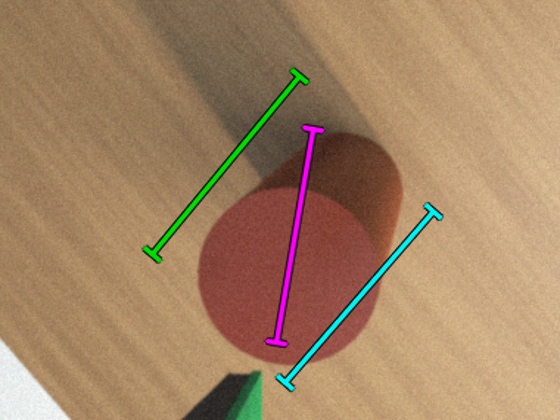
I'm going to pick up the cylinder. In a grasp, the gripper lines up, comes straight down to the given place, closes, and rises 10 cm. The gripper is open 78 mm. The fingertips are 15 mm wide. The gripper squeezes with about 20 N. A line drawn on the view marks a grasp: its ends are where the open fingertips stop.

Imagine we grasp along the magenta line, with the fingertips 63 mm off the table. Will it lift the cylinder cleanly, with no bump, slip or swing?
Yes.
